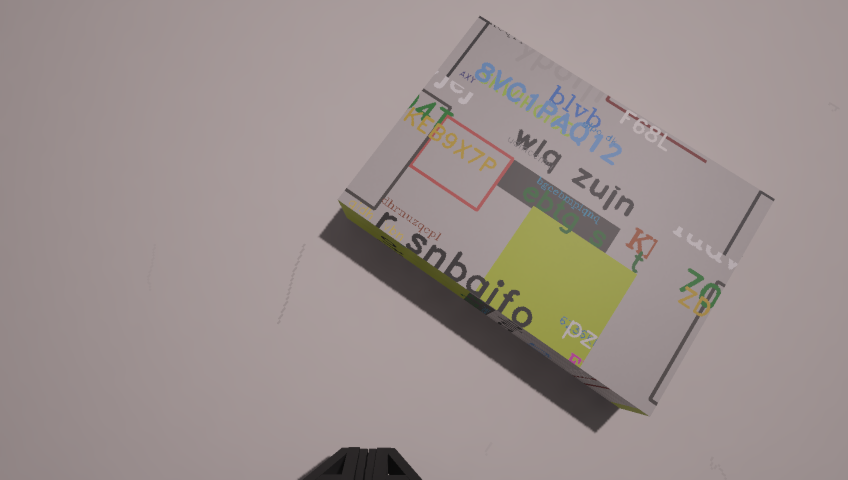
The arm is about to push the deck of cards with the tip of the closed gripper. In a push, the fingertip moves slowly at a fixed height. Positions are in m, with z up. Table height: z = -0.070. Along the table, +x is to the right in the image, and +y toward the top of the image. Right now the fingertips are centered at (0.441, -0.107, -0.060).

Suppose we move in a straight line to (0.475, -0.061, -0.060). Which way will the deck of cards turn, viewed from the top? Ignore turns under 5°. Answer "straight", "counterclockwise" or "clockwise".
straight

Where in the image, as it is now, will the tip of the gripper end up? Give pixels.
(505, 262)

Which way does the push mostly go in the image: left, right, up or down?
up

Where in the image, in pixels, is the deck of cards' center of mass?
(548, 209)

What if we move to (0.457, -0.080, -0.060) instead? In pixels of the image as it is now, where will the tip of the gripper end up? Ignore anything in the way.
(436, 340)
